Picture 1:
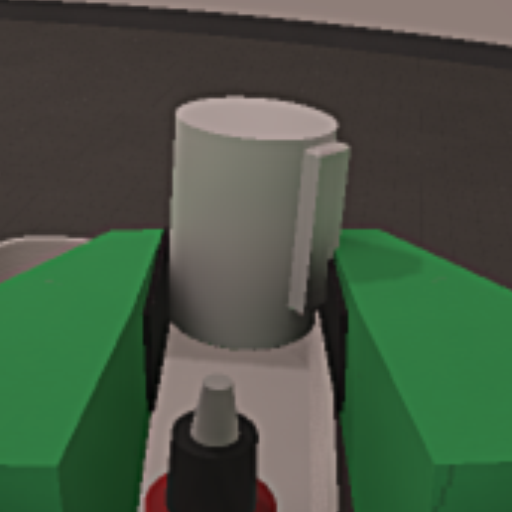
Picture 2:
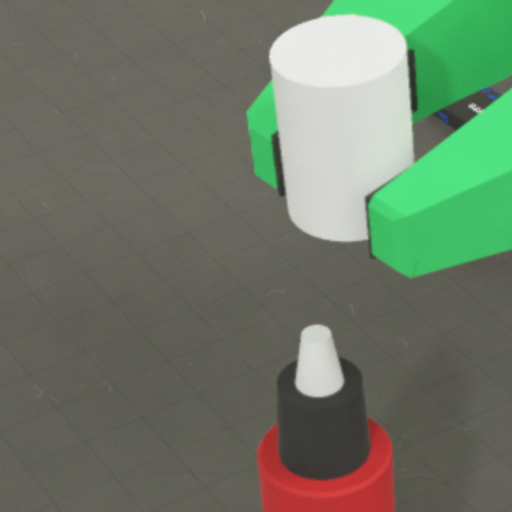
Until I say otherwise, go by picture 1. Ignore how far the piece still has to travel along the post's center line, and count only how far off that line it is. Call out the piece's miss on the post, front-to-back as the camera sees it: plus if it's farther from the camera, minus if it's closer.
-11.3 mm

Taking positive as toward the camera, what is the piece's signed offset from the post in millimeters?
+11.3 mm

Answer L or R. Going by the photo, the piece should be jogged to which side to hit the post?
L

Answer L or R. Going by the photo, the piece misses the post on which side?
R

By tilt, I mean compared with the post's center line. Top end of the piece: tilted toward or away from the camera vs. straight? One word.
away

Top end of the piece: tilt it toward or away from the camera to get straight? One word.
toward

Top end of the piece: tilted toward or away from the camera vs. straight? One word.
away
